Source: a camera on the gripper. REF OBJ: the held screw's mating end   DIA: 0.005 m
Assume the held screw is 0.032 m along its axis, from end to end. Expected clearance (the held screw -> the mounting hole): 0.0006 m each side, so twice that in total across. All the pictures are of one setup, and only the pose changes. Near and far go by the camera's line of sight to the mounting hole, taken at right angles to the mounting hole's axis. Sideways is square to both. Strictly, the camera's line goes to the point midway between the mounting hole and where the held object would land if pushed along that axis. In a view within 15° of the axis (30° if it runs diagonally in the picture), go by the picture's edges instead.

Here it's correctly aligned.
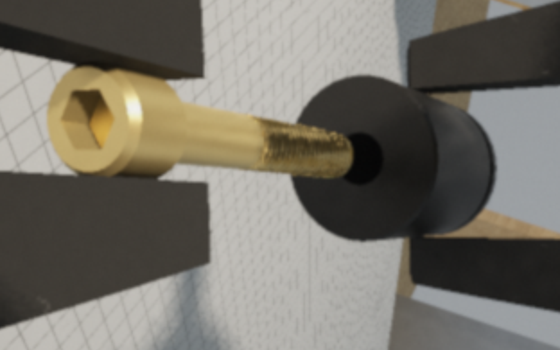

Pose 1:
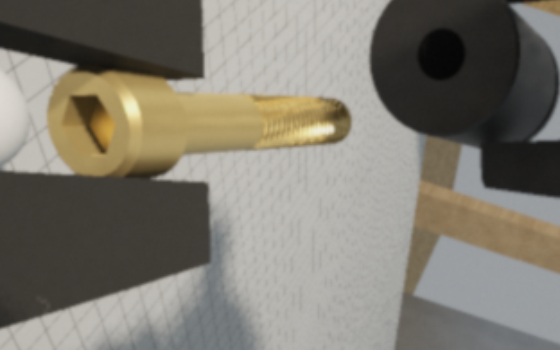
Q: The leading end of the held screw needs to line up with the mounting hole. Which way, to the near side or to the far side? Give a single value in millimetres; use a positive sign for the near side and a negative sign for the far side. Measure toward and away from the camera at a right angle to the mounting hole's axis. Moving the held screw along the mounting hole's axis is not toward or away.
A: 4
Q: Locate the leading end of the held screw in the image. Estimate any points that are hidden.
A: [332, 121]
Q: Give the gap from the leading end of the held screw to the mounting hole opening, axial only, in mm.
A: 12 mm
